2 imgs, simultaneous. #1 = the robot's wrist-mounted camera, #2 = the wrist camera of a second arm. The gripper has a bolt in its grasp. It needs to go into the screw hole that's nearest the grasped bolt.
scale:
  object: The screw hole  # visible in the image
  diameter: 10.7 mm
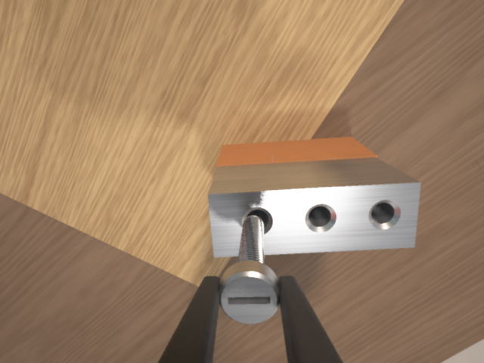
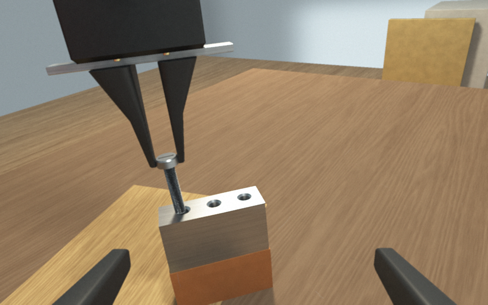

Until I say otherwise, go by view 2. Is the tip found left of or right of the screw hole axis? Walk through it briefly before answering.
Tip at [180, 211], screw hole at [182, 210]
Gap along the axis ≈ 0.3 mm
Pushed straight in, it lands at [180, 211]
Its miss has a component of 2.4 px left
Scale that way ≈ 1.11 px/mm
Offset = 2.4 / 1.11 = 2.2 mm
=> Left
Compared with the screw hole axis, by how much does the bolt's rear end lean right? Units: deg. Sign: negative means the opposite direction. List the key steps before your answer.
Tip at [180, 211]
50 mm back along its center line: [167, 162]
If it were straight, that would be at [169, 162]
The difference has a component of 2.4 px left
At about 1.2 px/mm, that's 2.4 / 1.2 = 2.0 mm
Its rear end leans asin(2.0 / 50) = 2° that way, so its tip points right
=> -2
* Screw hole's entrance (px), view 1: [257, 221]
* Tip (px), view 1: [253, 224]
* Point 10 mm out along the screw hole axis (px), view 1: [258, 230]
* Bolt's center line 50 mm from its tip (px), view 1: [249, 289]
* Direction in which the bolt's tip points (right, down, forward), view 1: [0.06, -0.29, 0.96]
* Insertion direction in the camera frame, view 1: [0.02, -0.29, 0.96]
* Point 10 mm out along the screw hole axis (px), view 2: [180, 201]
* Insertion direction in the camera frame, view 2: [0.10, 0.91, 0.40]
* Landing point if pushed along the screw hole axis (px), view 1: [253, 224]
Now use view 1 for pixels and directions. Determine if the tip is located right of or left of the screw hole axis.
Left
